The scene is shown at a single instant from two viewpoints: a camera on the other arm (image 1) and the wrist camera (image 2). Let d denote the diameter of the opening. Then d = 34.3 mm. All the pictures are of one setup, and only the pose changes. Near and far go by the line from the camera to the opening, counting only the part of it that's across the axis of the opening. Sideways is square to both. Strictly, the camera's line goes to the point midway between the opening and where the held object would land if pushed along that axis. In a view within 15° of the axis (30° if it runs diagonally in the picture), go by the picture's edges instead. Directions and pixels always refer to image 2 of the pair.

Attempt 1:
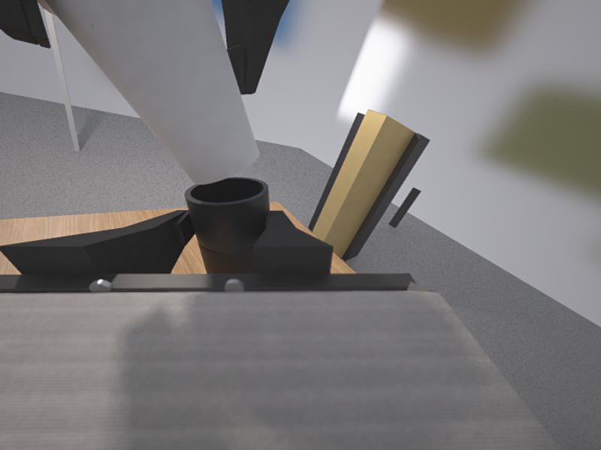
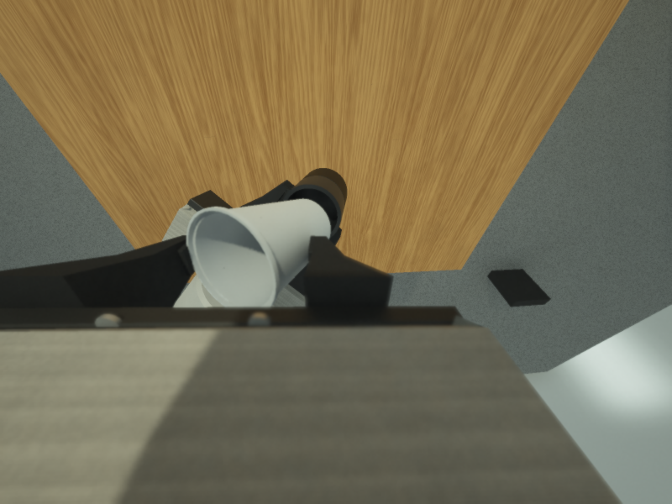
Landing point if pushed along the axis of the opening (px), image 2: (310, 218)

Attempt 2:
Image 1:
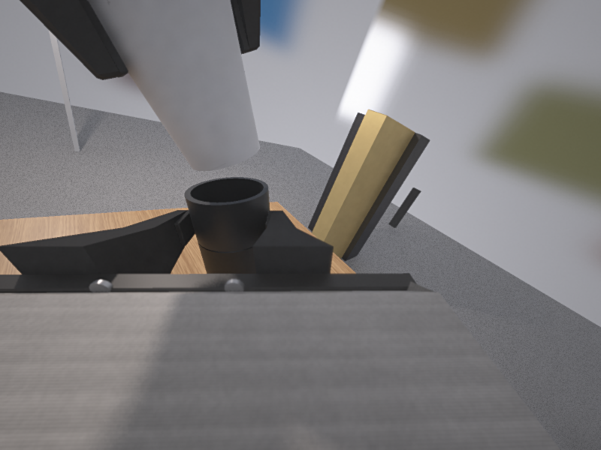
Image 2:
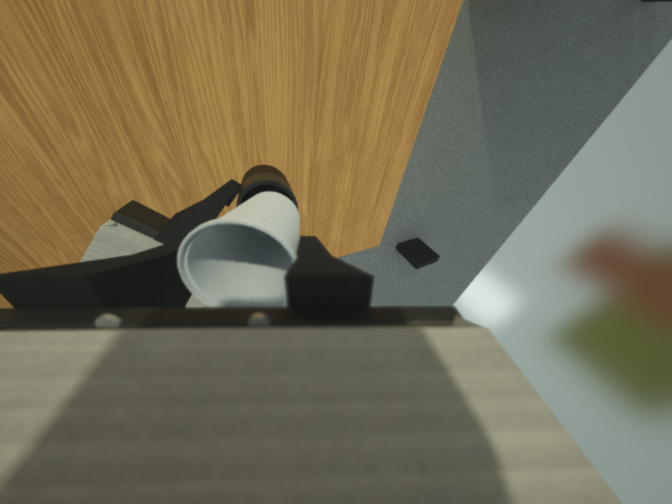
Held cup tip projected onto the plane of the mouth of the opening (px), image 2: (271, 209)

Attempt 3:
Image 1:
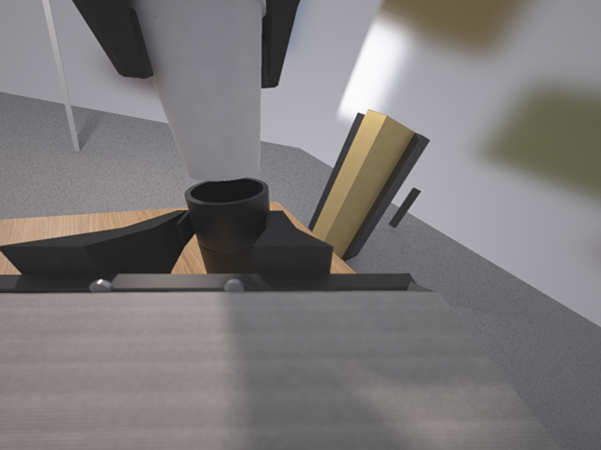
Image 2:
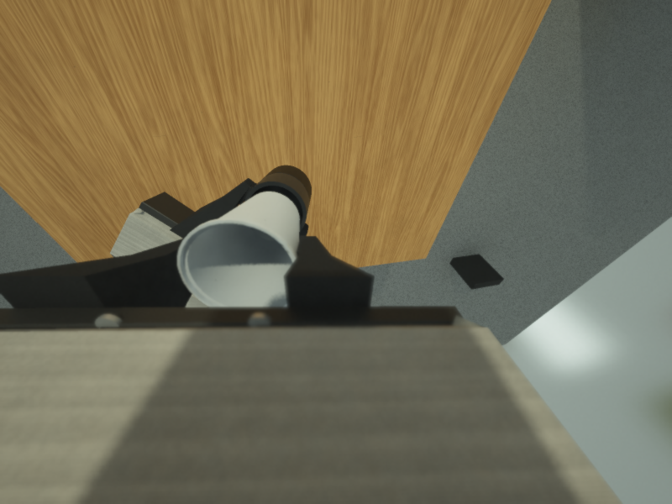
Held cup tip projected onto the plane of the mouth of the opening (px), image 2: (275, 212)

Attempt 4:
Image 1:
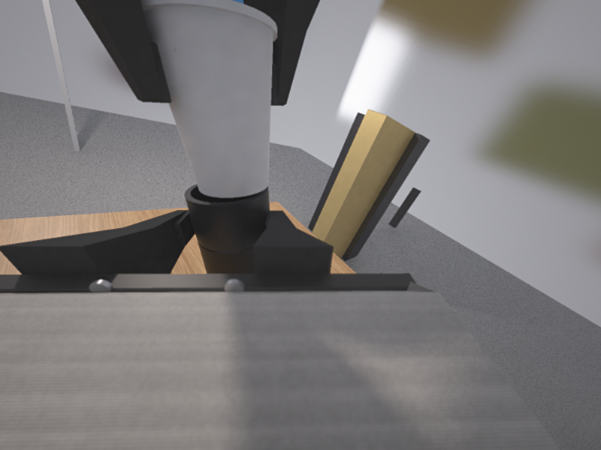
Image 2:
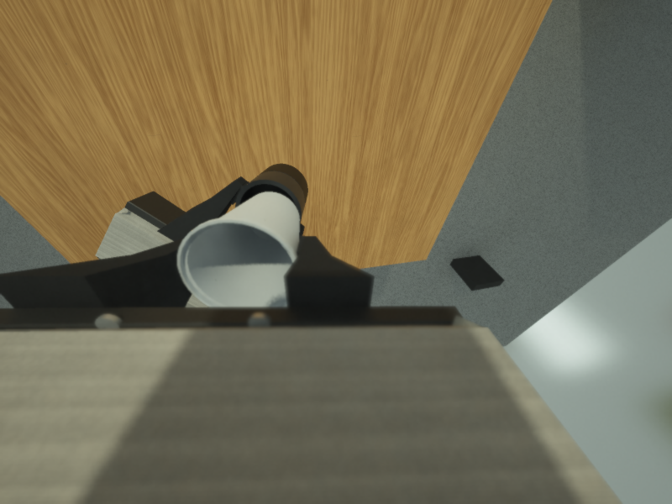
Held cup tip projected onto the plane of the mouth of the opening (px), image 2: (273, 217)

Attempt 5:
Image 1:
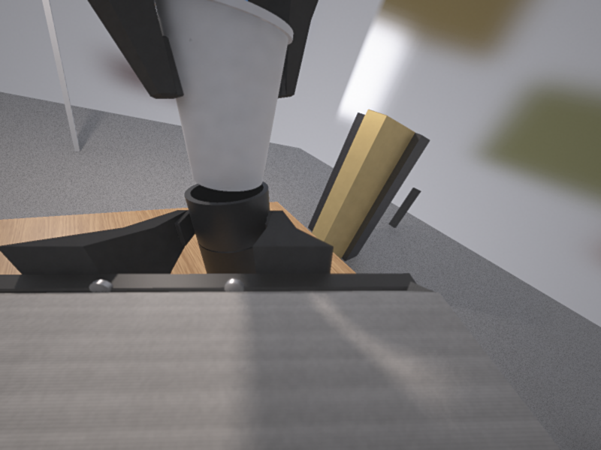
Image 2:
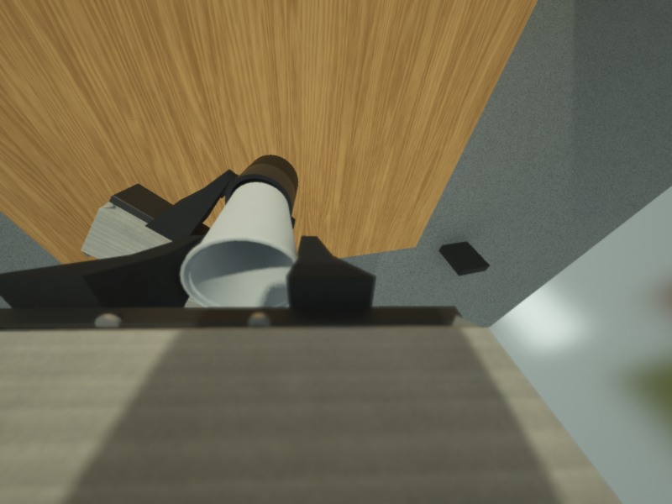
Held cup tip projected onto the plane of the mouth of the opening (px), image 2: (262, 205)

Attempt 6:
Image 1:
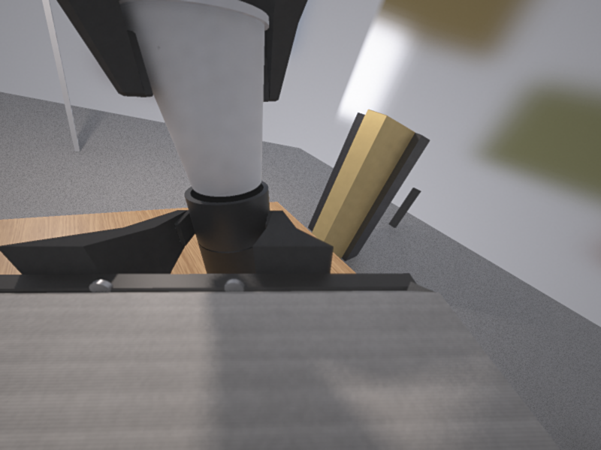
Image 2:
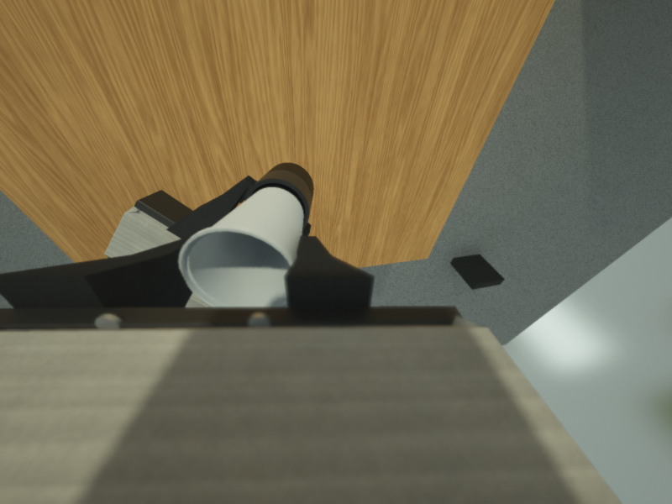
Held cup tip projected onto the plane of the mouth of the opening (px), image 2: (277, 211)
